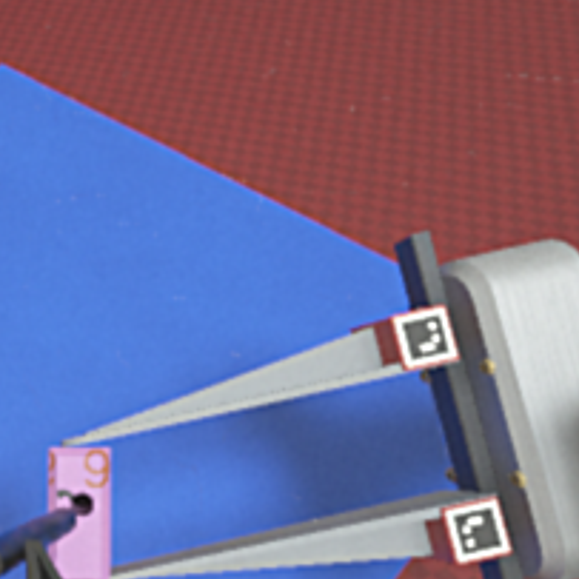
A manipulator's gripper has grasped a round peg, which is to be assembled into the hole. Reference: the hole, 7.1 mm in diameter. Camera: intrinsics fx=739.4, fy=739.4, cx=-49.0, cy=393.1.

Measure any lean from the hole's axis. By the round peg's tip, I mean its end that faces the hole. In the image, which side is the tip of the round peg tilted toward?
Right
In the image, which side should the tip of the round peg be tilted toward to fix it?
Left
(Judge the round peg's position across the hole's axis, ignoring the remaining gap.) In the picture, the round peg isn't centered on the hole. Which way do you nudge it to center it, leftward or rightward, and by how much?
Rightward, 4.3 mm
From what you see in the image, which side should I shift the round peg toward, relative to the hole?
The right
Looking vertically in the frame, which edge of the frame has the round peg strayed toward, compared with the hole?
The bottom edge
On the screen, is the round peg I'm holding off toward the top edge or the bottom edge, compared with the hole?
bottom
